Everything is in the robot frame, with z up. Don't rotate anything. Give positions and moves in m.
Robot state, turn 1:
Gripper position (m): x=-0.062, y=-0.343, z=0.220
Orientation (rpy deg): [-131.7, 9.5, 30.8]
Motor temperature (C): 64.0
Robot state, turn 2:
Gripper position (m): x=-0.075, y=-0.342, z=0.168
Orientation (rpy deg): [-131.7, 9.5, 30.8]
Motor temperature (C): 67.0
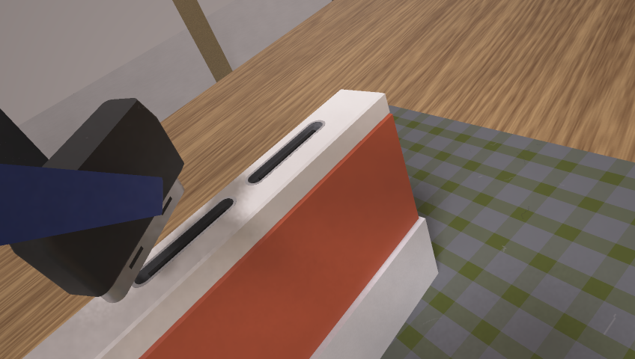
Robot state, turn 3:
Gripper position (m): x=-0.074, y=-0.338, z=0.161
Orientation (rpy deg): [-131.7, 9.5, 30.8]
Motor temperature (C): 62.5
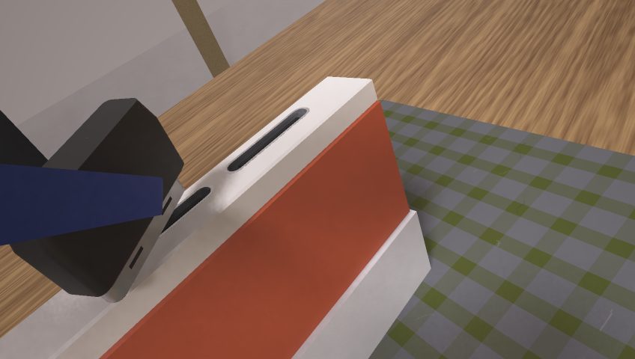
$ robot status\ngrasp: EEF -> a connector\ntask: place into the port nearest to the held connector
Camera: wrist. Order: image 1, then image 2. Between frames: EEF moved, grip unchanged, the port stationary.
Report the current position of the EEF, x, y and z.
x=-0.074, y=-0.338, z=0.161
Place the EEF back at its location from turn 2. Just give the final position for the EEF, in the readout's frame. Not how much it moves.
x=-0.075, y=-0.342, z=0.168
